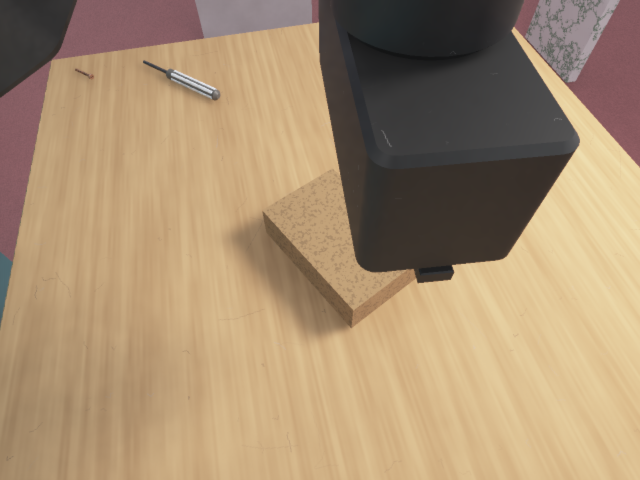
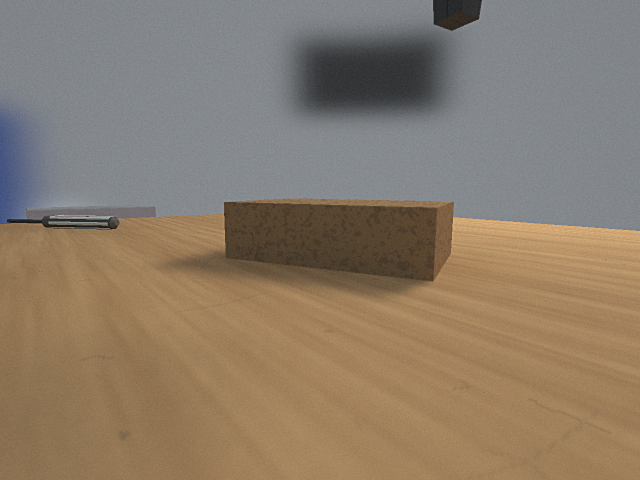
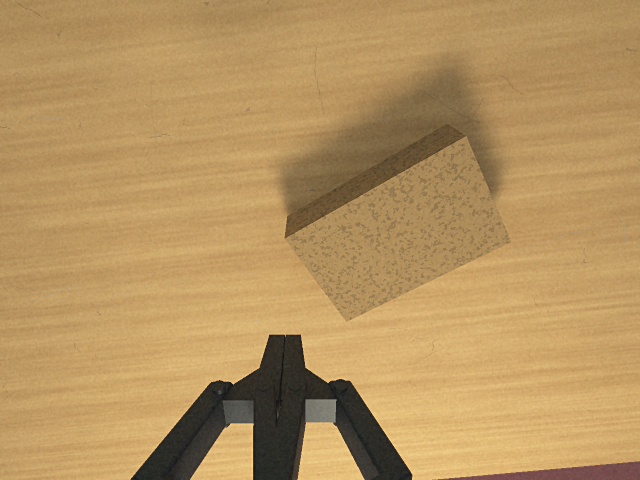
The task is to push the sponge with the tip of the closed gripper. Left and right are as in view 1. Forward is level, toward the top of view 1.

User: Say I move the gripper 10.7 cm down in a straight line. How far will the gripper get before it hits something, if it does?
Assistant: About 7.3 cm
